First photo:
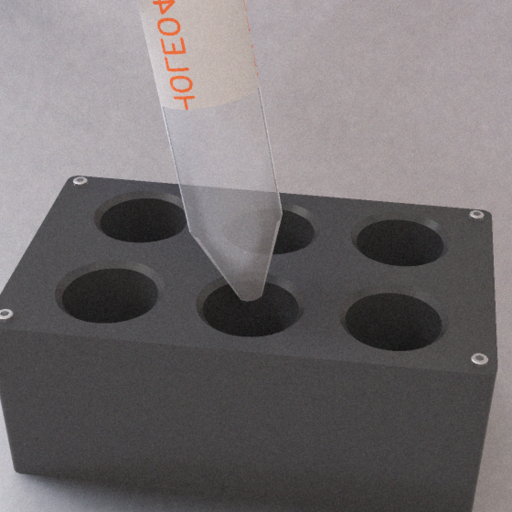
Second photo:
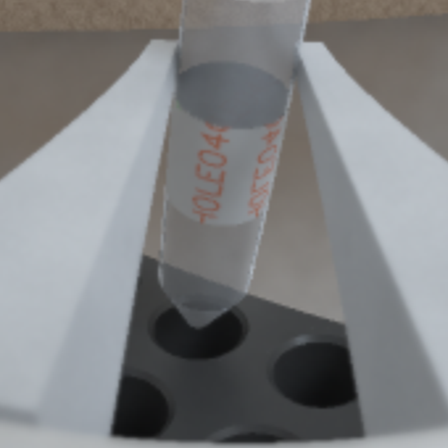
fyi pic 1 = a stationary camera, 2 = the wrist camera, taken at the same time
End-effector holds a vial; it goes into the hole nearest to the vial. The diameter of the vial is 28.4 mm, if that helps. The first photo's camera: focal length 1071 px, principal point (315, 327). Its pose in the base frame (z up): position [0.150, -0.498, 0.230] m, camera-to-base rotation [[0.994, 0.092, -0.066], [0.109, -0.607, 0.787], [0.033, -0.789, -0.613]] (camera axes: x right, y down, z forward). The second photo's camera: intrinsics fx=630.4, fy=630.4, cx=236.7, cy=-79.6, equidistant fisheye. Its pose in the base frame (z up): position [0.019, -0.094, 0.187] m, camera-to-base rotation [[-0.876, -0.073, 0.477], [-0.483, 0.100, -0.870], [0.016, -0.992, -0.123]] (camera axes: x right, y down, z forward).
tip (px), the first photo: (250, 295)
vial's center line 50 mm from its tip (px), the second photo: (212, 224)
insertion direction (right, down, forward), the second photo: [-0.02, 0.99, 0.12]
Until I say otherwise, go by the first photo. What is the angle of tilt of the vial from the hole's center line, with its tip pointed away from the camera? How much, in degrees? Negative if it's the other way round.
-10
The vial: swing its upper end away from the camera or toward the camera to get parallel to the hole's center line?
toward
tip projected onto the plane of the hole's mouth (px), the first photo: (250, 303)
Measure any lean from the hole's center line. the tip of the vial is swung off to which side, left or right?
right
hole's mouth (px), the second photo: (197, 325)
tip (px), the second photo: (197, 319)
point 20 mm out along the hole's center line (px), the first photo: (250, 249)
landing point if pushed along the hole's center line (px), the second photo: (197, 325)
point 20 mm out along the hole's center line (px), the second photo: (197, 282)
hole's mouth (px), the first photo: (250, 303)
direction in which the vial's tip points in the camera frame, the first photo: [0.15, 0.87, 0.48]
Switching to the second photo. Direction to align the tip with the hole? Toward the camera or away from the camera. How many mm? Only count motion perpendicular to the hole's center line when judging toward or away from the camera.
0 mm
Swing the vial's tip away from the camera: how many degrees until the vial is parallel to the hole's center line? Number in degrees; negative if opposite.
-13
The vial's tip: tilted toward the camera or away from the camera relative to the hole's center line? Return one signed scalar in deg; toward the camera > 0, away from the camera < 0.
-13
